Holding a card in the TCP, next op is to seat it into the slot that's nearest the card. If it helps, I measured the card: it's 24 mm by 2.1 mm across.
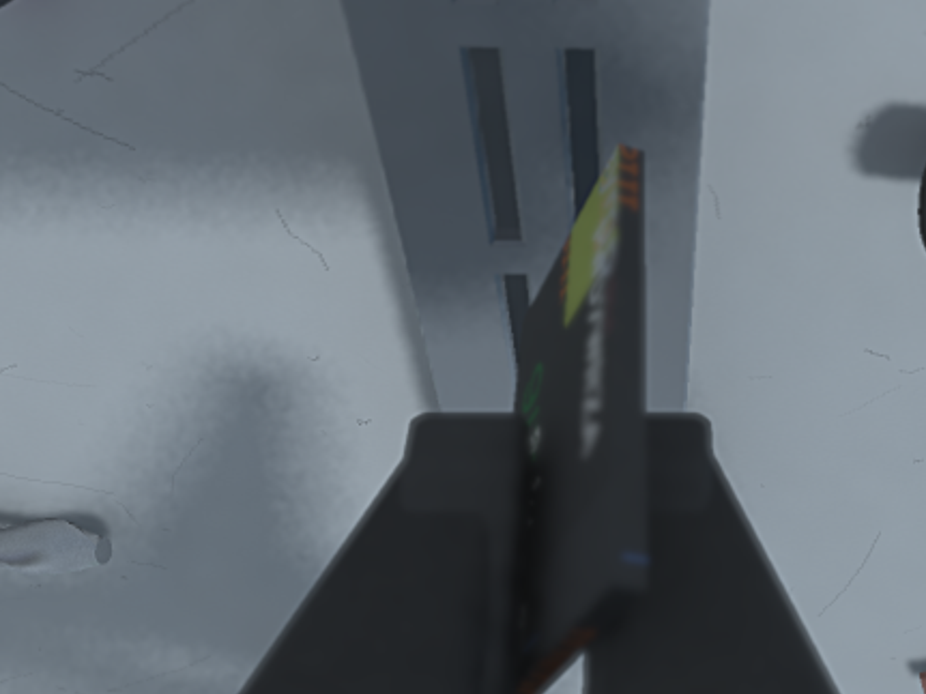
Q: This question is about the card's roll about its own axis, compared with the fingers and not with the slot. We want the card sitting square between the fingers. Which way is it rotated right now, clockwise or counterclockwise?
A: Right now it's rotated clockwise, by 22°.
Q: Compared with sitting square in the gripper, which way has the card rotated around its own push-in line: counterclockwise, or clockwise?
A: It has rotated clockwise, by 22 degrees.
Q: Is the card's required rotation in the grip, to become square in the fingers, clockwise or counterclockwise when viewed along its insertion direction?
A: Counterclockwise
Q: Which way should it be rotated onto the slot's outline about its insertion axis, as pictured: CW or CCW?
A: CCW
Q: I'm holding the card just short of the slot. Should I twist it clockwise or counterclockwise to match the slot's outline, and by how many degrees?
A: Counterclockwise, 22 degrees.
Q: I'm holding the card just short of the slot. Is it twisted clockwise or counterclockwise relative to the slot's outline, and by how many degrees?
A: Clockwise, 22 degrees.
